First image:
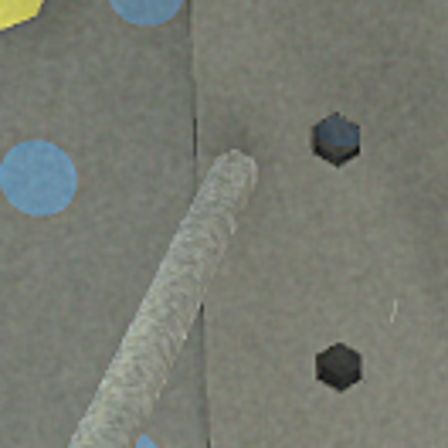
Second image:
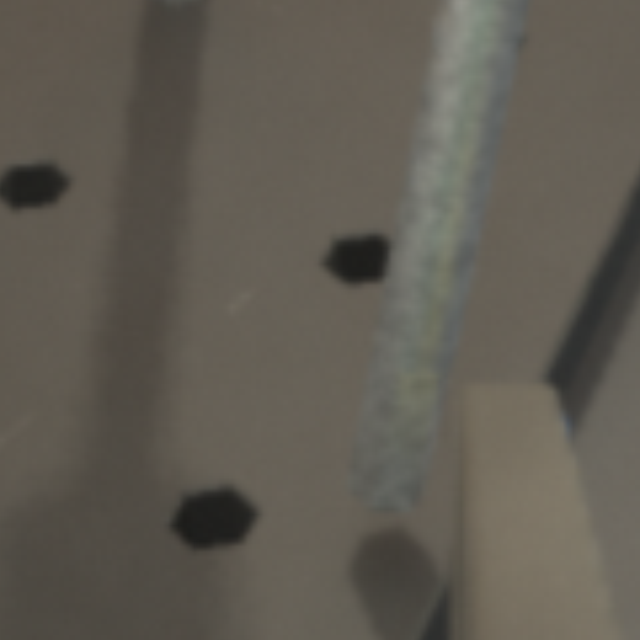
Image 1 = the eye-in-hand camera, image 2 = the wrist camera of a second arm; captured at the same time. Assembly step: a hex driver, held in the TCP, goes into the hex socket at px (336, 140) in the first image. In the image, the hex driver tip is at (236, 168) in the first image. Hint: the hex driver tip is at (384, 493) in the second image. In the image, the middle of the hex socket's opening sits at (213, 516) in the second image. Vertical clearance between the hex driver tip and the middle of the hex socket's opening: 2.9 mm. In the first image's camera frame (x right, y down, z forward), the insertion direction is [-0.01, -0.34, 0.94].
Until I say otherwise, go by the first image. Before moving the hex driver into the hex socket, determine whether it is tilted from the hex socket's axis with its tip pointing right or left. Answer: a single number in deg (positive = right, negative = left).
7

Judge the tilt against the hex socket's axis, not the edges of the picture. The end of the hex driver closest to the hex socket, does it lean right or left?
It leans right.

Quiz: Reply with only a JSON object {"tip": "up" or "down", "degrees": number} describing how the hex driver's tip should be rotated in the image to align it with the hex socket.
{"tip": "down", "degrees": 15}

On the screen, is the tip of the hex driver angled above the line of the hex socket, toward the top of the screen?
Yes

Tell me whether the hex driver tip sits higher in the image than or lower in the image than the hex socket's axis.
Lower

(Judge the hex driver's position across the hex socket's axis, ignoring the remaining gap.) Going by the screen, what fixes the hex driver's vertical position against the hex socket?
Bring it higher
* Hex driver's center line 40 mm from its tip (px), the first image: (139, 370)
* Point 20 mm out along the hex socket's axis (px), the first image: (324, 178)
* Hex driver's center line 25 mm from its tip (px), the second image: (458, 126)
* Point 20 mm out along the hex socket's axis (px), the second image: (188, 267)
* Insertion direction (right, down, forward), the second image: [0.04, 0.81, 0.59]
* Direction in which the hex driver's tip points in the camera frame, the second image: [-0.17, 0.90, 0.41]
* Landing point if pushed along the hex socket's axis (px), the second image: (386, 528)
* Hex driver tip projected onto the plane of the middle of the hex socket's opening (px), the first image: (239, 163)

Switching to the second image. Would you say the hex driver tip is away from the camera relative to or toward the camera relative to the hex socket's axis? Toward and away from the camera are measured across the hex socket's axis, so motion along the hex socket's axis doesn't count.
Toward
